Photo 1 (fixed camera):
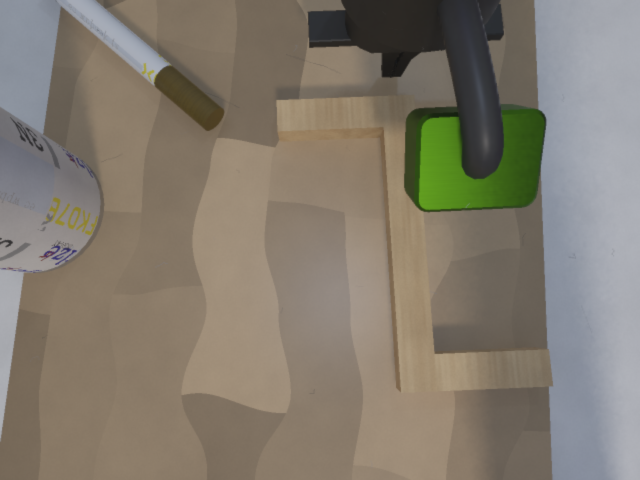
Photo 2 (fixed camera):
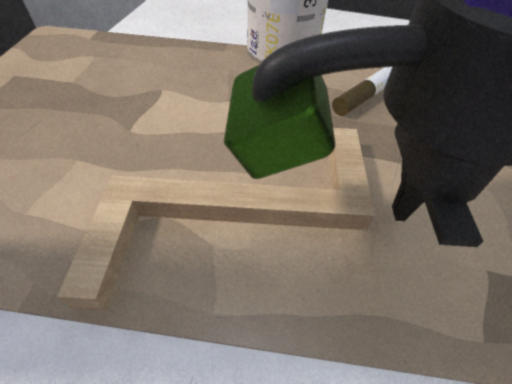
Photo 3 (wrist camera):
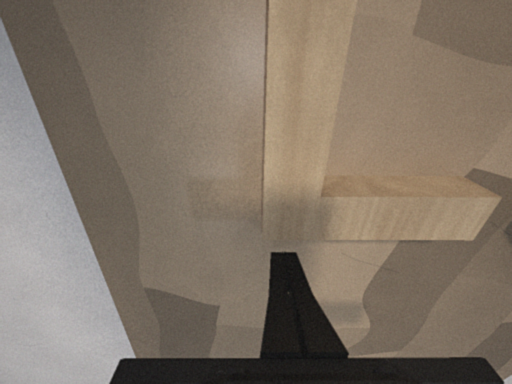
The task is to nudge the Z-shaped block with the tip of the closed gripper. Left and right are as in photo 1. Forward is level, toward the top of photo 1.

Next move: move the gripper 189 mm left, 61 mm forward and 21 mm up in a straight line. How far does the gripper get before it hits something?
All the way
